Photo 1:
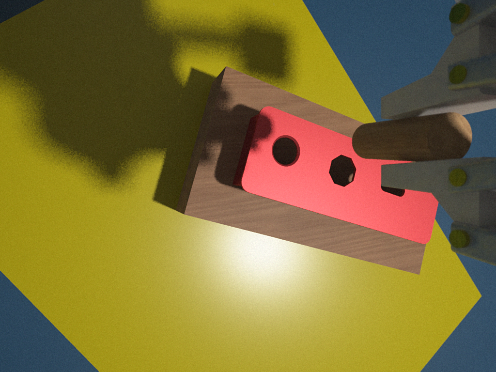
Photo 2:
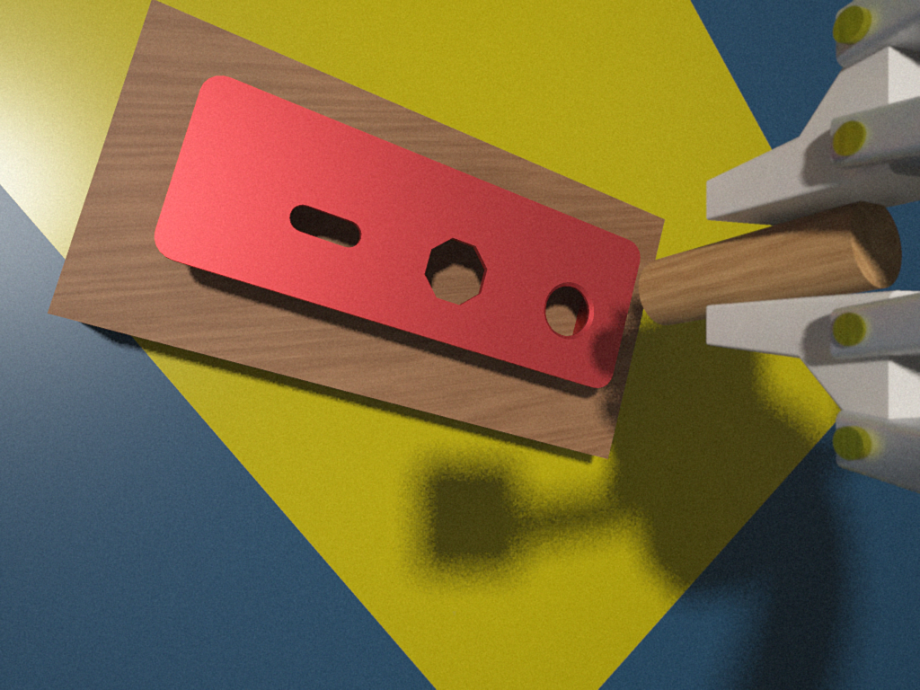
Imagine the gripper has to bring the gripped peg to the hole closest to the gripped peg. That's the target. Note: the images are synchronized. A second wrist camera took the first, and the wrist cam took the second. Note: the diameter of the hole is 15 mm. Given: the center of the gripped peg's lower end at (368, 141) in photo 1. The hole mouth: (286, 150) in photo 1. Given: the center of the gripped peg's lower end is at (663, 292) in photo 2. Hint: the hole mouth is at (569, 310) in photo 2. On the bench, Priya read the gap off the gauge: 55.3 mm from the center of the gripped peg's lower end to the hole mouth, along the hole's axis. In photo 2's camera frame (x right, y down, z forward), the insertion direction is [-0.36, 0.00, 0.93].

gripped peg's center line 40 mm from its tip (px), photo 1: (440, 138)
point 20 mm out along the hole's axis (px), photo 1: (304, 146)
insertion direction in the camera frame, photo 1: [-0.34, 0.00, 0.94]
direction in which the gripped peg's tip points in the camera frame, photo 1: [-0.19, -0.11, 0.98]
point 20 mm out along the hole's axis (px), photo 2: (607, 307)
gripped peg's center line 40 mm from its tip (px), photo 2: (853, 248)
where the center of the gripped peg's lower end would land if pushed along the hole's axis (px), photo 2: (540, 306)
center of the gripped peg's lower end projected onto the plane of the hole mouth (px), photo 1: (301, 153)

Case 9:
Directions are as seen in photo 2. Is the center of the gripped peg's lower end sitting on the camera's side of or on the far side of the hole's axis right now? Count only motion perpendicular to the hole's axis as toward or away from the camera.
camera's side

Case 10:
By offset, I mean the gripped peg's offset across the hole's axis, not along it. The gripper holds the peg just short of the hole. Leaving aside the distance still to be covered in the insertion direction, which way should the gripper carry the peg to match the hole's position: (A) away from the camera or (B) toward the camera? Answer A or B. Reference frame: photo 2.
A

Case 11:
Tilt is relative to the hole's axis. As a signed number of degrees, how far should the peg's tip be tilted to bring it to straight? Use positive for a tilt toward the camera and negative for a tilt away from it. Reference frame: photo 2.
-9°

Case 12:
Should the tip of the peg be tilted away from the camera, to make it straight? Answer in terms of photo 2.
Yes

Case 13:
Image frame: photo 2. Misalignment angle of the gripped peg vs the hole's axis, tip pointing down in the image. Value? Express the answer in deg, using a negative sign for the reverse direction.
5

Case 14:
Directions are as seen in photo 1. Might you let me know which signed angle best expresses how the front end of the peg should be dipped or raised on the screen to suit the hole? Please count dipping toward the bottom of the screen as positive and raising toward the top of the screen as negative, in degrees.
+4°
